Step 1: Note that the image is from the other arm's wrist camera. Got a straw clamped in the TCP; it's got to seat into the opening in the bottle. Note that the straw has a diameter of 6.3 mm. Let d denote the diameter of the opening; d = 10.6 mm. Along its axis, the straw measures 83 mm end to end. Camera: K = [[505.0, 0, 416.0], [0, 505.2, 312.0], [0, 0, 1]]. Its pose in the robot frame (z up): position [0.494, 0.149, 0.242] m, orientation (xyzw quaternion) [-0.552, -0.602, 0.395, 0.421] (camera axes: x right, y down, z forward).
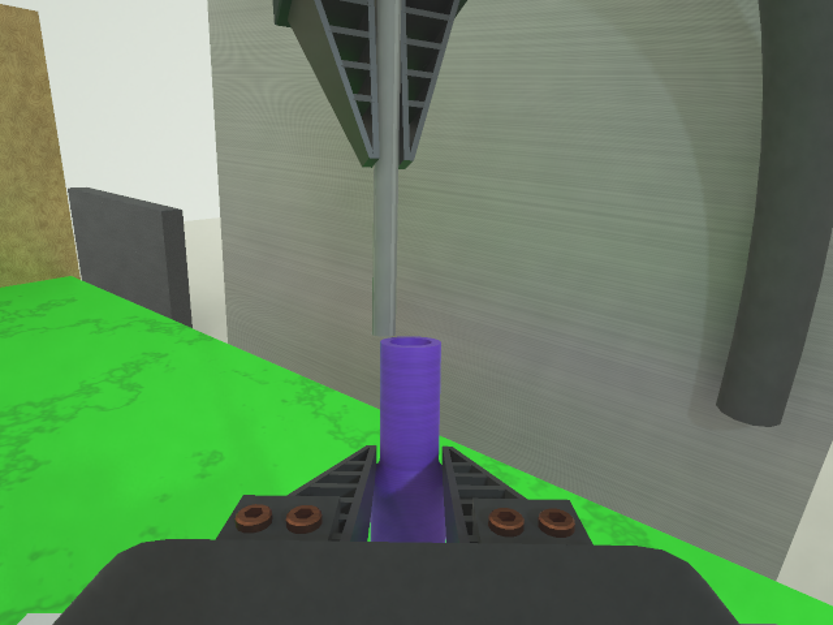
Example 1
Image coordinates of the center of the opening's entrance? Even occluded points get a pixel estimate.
(410, 341)

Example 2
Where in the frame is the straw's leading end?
(383, 334)

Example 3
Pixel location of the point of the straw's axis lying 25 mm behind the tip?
(385, 239)

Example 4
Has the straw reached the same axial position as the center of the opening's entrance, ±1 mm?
yes

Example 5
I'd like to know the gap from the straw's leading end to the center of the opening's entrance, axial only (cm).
0.06

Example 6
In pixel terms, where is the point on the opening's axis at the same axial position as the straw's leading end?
(410, 339)

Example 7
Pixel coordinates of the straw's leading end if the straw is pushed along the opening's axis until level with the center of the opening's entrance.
(383, 337)

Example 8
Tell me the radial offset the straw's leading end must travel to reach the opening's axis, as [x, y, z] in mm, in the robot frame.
[5.9, 7.4, 1.7]

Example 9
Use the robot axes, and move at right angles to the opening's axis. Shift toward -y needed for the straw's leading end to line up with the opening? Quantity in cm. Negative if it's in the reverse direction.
-0.74

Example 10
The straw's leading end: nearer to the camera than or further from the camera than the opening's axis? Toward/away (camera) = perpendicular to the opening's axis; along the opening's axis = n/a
further

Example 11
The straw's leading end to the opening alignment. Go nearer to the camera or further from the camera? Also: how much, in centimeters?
0.65 cm nearer

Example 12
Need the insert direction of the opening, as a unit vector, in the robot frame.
[0.21, 0.06, -0.98]

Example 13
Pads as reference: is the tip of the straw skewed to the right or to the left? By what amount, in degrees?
2 deg left

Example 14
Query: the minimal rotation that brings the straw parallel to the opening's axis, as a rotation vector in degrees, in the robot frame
[0, 1, 0]

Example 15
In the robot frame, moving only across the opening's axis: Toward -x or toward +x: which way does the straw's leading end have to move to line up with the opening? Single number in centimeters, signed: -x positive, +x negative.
-0.59

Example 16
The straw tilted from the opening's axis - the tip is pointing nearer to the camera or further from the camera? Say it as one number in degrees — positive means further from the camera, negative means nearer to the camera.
-1
